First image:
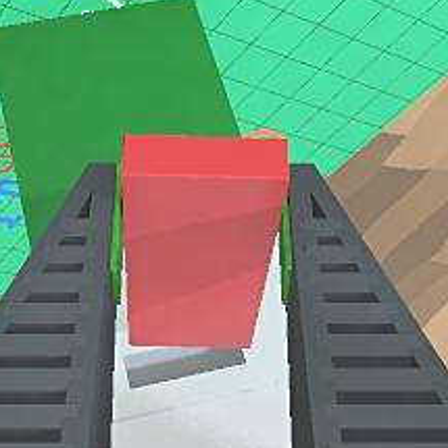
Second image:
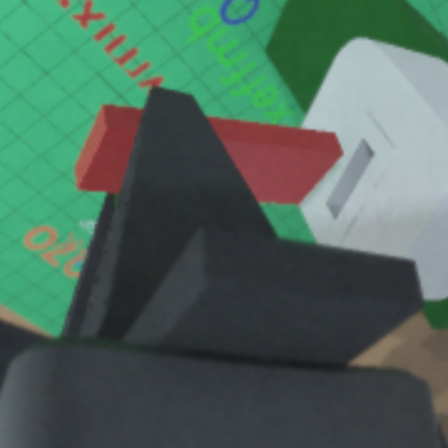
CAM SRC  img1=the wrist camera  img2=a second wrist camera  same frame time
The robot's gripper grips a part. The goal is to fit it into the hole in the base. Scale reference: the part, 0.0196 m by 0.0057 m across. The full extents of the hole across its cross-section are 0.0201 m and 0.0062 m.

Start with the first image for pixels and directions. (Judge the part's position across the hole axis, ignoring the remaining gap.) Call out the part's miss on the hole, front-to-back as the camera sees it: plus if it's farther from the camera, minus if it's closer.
+1 mm

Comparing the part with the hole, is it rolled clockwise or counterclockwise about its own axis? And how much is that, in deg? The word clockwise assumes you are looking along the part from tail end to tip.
15° clockwise

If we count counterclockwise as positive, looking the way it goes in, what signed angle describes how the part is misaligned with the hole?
-15°

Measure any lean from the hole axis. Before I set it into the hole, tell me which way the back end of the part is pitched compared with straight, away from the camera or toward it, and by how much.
Toward the camera by 3°

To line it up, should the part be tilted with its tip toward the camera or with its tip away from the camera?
Tilt it 3° with its tip toward the camera.

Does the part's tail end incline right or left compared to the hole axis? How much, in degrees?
1° right
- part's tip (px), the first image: (189, 331)
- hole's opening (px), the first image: (184, 359)
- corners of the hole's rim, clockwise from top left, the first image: (122, 356), (236, 331), (246, 363), (130, 389)
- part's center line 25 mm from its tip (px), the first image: (196, 261)
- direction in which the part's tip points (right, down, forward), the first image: [-0.05, 0.47, 0.88]
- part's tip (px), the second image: (317, 170)
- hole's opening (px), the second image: (349, 179)
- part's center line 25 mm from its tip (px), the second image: (218, 160)
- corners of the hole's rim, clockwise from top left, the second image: (363, 136), (374, 153), (335, 220), (325, 203)
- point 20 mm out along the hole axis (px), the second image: (274, 169)
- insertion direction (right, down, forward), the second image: [0.94, 0.11, 0.33]
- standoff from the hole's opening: 9 mm
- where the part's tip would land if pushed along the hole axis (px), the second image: (349, 174)
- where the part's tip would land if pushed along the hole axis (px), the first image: (188, 354)
